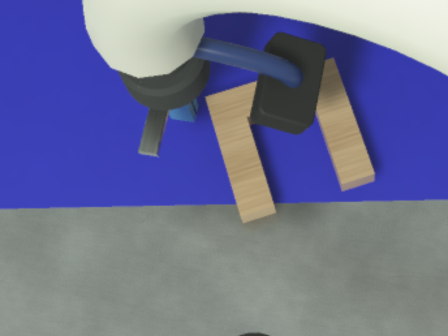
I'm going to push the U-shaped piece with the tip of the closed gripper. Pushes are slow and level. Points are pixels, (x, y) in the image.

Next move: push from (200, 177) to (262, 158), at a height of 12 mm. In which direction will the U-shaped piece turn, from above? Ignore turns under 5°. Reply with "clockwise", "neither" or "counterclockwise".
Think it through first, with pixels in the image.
In the image, it goes mostly right.
The center of mass is at (286, 129).
The push's line passes below the center of mass.
Pushing right, below the center of mass, turns it counterclockwise.
Answer: counterclockwise
